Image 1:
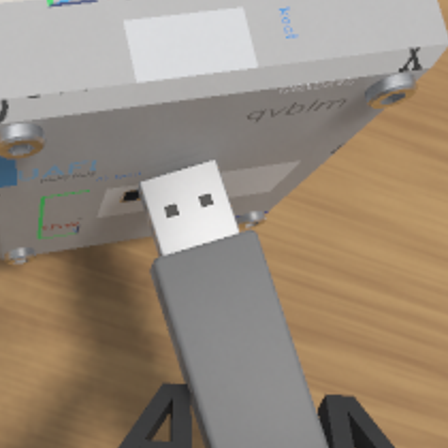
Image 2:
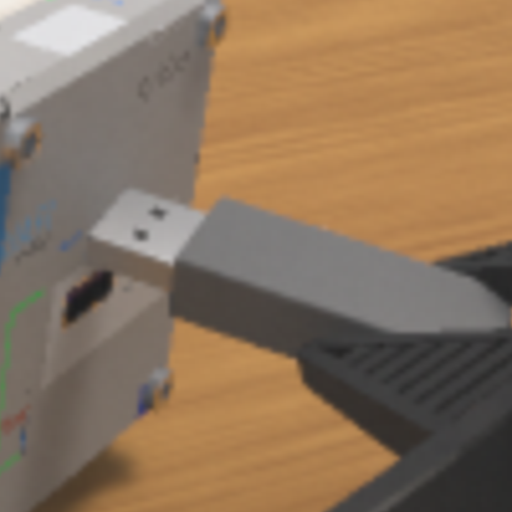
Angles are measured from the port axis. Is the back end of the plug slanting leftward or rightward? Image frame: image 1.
It slants rightward.
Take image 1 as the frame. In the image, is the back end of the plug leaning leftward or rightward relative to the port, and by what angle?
Rightward, 5°
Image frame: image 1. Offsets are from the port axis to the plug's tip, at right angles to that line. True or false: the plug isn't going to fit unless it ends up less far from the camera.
False
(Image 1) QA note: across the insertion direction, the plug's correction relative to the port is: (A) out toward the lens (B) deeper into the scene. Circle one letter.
B
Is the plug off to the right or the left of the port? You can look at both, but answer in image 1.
It's off to the right.
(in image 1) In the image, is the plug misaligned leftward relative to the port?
No
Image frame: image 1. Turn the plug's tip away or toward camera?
away
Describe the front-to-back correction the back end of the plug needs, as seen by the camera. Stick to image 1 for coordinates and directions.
Leaning toward the camera
